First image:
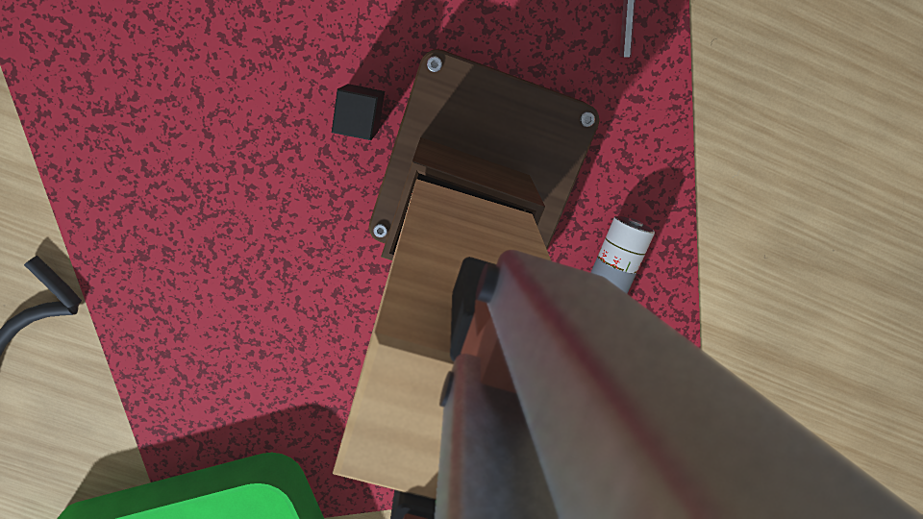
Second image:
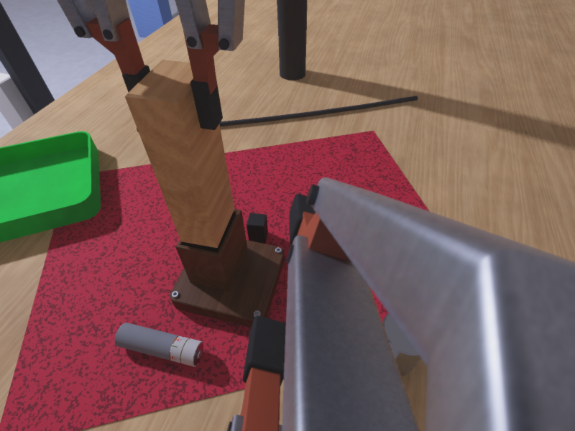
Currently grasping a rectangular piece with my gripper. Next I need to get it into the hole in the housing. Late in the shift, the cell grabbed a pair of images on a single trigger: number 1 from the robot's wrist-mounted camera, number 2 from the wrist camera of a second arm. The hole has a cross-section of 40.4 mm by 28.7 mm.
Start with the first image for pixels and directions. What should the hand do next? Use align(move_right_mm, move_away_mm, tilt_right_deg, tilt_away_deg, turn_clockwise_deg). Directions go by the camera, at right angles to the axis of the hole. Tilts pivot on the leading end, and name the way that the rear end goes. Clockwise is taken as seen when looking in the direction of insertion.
align(0.1, -0.1, 0, 0, 2)
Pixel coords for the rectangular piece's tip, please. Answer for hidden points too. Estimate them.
[462, 234]
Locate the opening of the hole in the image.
[462, 232]
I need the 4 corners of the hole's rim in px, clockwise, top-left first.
[418, 173], [532, 212], [502, 287], [392, 251]
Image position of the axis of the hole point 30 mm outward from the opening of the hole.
[462, 261]
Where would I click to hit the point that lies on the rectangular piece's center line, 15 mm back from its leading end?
[462, 248]
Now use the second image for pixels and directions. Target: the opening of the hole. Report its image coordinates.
[209, 227]
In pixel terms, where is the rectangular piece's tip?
[209, 225]
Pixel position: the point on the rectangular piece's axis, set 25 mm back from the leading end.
[203, 202]
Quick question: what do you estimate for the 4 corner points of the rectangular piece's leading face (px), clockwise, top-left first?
[202, 205], [232, 210], [216, 247], [183, 241]
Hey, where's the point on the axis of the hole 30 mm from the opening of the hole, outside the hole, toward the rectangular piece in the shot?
[202, 200]
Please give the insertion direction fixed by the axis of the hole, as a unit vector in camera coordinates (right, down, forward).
[0.01, 0.67, 0.75]
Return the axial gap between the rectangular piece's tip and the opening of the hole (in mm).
2.5 mm
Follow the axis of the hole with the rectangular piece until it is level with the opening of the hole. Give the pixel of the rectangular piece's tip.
[209, 227]
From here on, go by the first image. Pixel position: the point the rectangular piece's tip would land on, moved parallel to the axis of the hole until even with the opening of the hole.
[461, 232]
